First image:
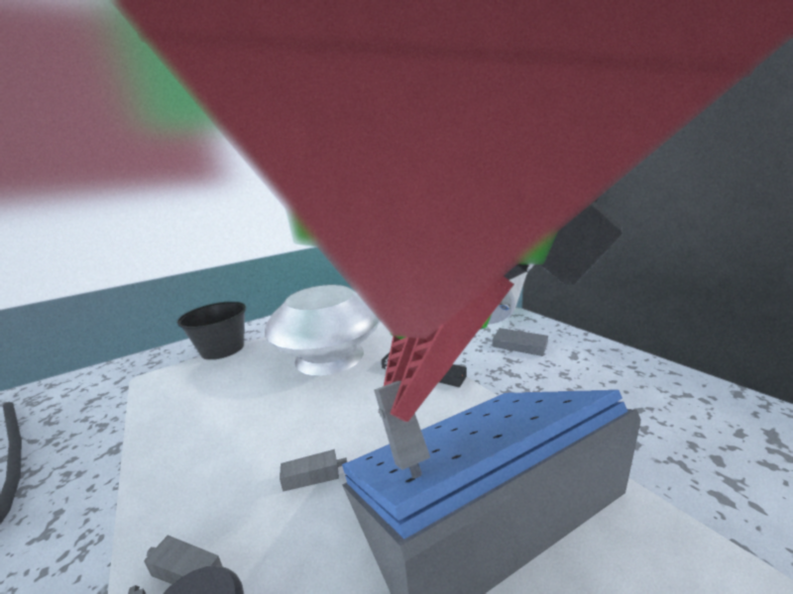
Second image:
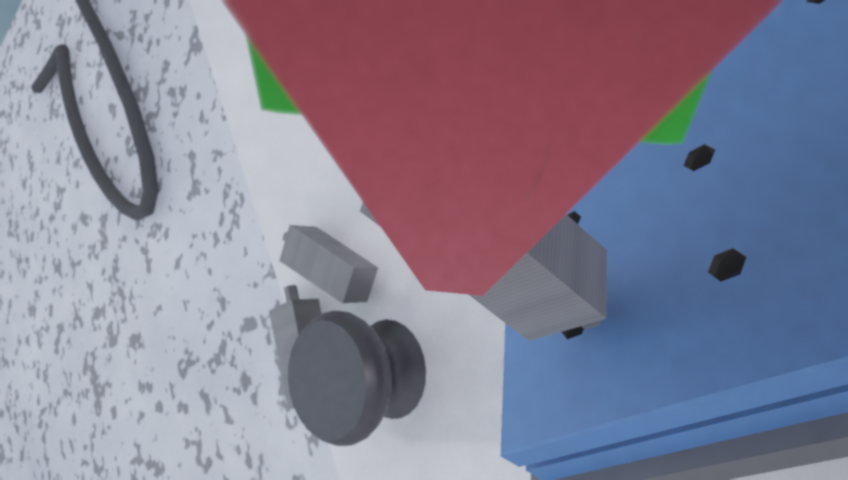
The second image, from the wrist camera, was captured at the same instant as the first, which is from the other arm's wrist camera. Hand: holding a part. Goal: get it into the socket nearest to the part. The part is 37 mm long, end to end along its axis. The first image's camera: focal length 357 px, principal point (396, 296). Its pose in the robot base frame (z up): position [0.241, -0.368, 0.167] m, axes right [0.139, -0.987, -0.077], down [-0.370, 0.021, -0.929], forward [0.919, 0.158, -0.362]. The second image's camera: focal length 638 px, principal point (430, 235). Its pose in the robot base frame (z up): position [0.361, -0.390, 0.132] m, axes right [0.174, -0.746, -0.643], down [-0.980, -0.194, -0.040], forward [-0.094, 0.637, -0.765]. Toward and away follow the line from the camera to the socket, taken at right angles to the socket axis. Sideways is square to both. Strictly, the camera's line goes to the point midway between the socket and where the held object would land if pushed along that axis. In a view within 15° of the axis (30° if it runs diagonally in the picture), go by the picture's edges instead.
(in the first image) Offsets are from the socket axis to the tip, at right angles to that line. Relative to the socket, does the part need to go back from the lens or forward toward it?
Forward toward the lens, 1 mm.

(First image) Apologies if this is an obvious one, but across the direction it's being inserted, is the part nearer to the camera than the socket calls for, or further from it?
further

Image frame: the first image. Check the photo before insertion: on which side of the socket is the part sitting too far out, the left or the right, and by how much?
The right, 3 mm

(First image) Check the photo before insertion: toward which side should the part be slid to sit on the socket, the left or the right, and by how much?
The left, 3 mm
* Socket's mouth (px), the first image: (410, 480)
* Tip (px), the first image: (417, 476)
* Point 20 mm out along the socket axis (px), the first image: (394, 429)
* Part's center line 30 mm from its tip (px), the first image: (393, 401)
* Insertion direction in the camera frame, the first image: [0.31, 0.94, -0.15]
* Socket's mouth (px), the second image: (573, 324)
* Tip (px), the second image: (592, 316)
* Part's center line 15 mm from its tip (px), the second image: (525, 261)
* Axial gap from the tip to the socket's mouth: 0 mm
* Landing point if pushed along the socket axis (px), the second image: (593, 317)
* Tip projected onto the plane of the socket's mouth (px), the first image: (417, 476)

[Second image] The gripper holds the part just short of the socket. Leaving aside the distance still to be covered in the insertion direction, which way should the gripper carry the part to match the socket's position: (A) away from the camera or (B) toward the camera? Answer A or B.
A

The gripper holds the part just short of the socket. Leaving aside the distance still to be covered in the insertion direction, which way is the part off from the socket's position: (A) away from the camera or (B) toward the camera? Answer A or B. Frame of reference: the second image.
B
